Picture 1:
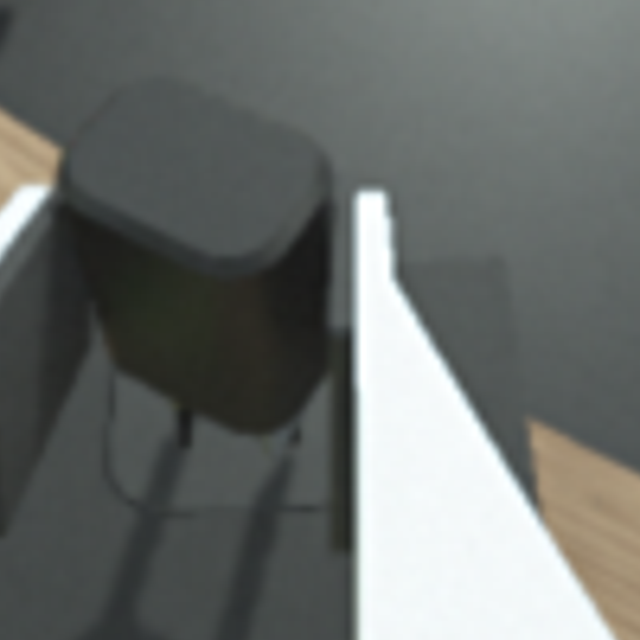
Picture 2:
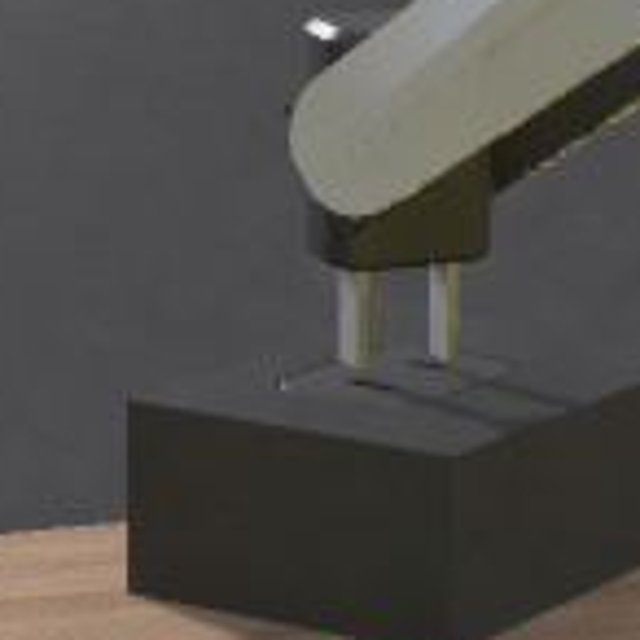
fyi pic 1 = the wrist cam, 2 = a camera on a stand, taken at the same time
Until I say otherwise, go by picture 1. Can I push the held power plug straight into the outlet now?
Not yet. Turn the held power plug 32° counterclockwise, as seen from its top. Then push it straight in.
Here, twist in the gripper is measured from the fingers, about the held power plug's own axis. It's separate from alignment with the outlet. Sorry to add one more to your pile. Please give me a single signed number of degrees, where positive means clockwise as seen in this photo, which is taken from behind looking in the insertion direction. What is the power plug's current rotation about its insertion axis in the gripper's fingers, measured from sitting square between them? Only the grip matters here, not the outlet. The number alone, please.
30
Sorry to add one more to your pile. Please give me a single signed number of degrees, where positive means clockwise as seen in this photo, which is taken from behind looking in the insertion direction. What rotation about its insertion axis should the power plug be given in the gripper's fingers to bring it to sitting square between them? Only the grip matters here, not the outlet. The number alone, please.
-30
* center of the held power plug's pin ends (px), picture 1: (235, 413)
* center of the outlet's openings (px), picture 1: (236, 420)
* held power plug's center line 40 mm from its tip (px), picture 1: (199, 214)
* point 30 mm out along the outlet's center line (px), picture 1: (214, 280)
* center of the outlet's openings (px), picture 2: (398, 374)
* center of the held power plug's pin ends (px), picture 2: (398, 362)
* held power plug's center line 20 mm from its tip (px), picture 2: (399, 221)
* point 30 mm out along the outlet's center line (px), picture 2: (399, 161)
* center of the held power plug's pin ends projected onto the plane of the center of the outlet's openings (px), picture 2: (398, 374)
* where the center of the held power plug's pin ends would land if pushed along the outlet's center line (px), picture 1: (237, 420)
